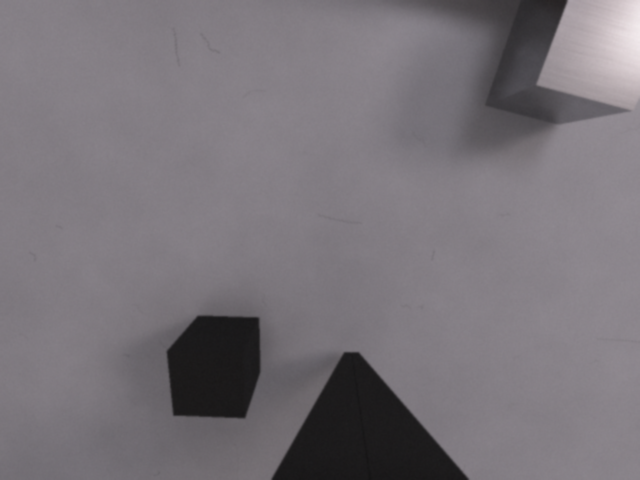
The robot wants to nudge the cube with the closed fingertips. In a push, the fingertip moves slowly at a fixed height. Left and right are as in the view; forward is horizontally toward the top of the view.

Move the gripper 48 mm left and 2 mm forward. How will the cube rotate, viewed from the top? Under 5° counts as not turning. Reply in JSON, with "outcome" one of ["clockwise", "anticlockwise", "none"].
{"outcome": "none"}

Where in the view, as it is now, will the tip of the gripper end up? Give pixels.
(245, 350)

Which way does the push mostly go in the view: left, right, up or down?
left

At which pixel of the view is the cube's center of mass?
(219, 362)
